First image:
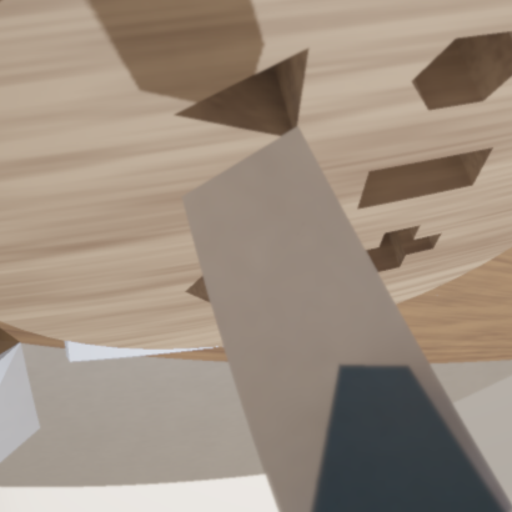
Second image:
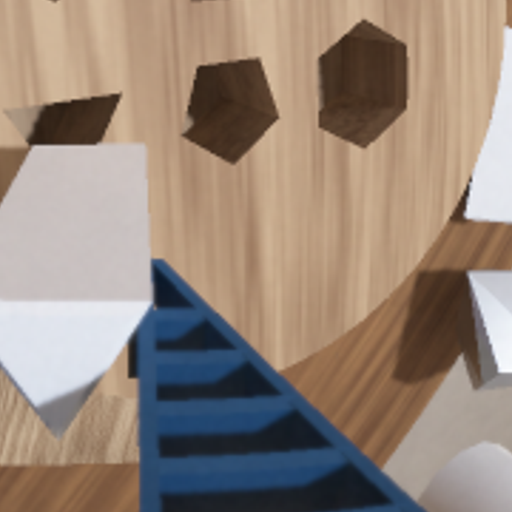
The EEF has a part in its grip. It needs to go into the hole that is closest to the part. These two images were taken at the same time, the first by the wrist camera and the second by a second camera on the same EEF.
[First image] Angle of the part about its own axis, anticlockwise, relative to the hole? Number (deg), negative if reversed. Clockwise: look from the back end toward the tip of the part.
-3
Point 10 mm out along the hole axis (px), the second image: x=79, y=146
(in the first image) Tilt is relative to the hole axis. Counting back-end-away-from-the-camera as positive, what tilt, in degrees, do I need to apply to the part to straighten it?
20 degrees
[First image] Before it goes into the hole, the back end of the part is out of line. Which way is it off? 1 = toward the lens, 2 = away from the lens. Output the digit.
1
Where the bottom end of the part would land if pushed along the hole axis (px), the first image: x=237, y=105
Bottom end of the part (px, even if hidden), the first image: x=256, y=182
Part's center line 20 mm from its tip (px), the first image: x=287, y=256
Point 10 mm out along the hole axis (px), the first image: x=270, y=144
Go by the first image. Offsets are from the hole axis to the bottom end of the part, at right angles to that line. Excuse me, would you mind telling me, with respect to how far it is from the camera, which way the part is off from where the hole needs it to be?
Too near the camera
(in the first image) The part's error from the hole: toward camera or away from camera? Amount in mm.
Toward camera, 0.9 mm.
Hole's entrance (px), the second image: x=67, y=136
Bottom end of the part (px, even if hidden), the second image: x=90, y=173
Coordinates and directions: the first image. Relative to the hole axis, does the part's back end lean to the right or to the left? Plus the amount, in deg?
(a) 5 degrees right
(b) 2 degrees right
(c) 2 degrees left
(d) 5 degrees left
a
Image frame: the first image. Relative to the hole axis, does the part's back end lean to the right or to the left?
Right
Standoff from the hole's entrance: 17.7 mm
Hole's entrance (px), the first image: x=259, y=102
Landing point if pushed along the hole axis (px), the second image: x=68, y=153
